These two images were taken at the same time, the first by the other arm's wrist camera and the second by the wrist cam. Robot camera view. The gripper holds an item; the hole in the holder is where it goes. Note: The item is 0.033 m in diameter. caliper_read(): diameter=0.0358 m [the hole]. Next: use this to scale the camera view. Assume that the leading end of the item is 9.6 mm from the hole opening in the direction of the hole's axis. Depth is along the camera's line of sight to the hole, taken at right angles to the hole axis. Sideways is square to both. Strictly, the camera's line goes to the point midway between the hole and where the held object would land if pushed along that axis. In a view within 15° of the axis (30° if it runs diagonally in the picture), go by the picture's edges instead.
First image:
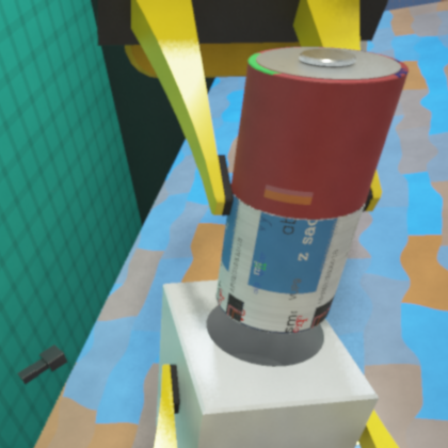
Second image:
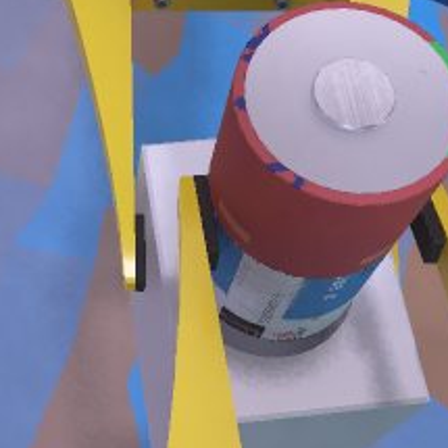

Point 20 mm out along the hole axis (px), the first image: (277,271)
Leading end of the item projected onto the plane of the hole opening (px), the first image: (265,326)

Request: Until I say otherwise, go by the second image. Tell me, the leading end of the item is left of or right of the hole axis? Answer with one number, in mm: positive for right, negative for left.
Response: -0.1

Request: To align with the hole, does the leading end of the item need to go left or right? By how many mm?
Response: Right, 0.1 mm
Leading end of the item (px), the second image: (272,260)
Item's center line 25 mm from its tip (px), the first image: (289,220)
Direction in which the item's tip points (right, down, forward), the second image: [0.00, 0.42, 0.91]
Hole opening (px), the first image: (264,328)
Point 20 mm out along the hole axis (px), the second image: (285,233)

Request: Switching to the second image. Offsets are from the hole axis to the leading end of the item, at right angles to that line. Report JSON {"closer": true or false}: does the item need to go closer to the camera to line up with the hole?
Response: {"closer": false}

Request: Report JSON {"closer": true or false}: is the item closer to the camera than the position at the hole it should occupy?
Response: {"closer": true}
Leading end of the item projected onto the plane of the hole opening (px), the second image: (263,277)
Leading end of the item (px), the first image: (271,300)
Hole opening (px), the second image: (266,272)
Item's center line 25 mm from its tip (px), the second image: (298,206)
